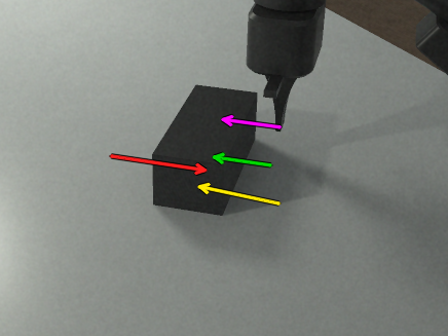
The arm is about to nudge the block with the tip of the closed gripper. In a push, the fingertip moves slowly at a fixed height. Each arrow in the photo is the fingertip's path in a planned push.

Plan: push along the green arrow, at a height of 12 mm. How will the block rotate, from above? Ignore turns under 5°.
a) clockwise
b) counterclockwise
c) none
c
